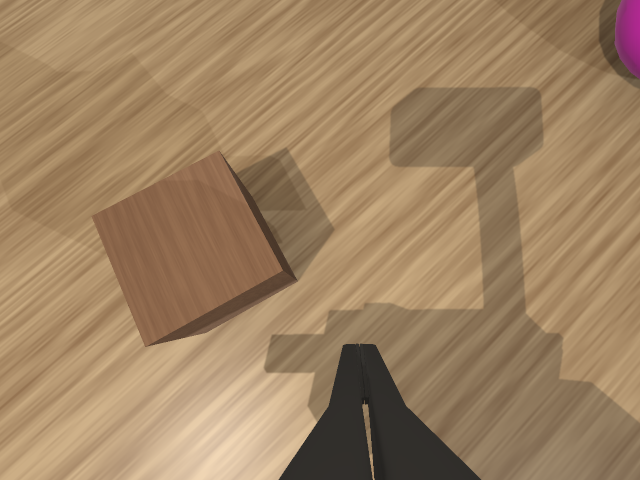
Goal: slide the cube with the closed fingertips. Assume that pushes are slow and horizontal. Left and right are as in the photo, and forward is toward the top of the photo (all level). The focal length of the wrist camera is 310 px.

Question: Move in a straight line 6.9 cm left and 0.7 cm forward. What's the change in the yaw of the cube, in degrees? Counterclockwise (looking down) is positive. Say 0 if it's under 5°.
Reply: -15

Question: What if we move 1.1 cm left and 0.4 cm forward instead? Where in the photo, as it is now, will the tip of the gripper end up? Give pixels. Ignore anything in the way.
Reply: (326, 333)

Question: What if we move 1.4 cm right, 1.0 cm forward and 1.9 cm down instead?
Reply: (389, 315)
